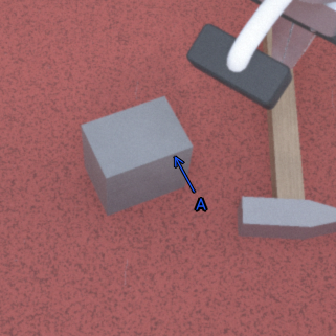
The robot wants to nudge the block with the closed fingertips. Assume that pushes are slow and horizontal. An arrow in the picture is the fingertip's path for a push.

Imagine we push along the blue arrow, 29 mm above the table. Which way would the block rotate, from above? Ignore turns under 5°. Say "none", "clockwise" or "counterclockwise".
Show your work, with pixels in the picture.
The push goes from (194, 191) to (175, 157).
In the picture, it goes mostly up.
The center of mass is at (135, 157). Projected to the push's height, it's at (135, 162).
The push's line passes right of the center of mass.
Pushing up, right of the center of mass, turns it counterclockwise.
Answer: counterclockwise
